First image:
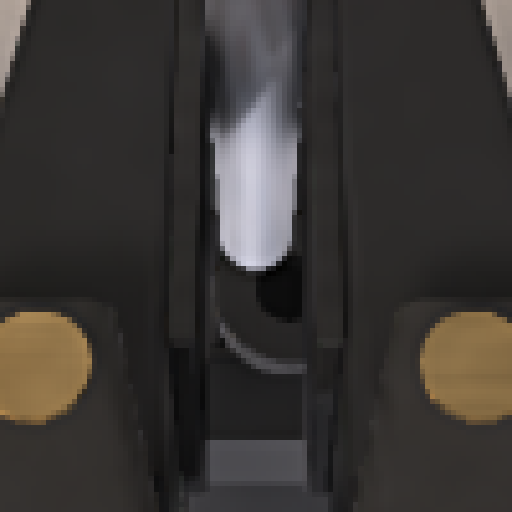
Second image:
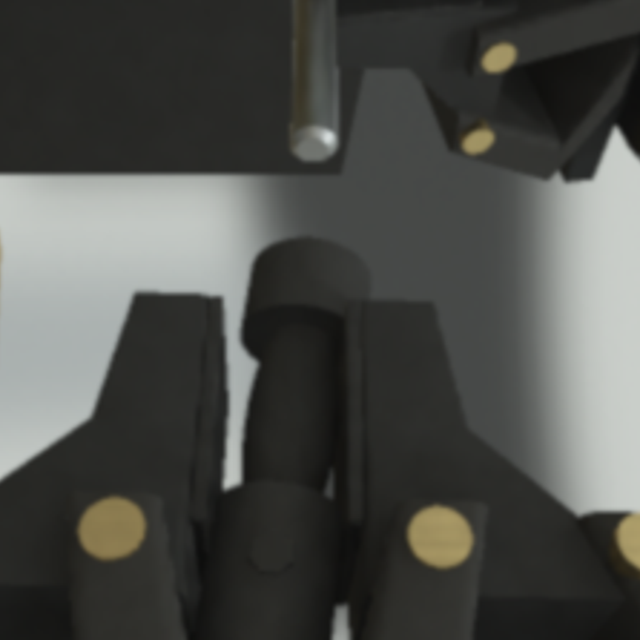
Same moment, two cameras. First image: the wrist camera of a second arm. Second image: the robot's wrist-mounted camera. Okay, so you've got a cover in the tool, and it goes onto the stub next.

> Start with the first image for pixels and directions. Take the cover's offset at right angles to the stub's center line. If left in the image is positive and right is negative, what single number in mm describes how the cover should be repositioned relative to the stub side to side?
+2.6 mm

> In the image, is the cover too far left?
No

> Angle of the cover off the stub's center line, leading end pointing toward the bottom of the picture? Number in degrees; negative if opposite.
5

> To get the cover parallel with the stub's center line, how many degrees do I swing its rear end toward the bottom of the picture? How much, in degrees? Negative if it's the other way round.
5

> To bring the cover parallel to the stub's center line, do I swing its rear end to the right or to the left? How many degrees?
0°

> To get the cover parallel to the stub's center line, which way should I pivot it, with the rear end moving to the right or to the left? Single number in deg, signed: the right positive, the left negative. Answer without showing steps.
0
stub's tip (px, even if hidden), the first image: (256, 237)
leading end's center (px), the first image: (289, 287)
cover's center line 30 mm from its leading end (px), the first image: (281, 330)
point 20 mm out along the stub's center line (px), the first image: (256, 300)
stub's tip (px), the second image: (313, 149)
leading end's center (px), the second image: (311, 275)
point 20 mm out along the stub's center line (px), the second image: (311, 298)
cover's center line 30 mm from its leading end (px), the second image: (273, 557)
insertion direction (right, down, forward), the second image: [0.01, -0.82, 0.57]
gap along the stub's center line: 15.1 mm
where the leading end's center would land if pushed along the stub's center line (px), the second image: (313, 167)
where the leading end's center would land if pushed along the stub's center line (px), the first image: (292, 238)
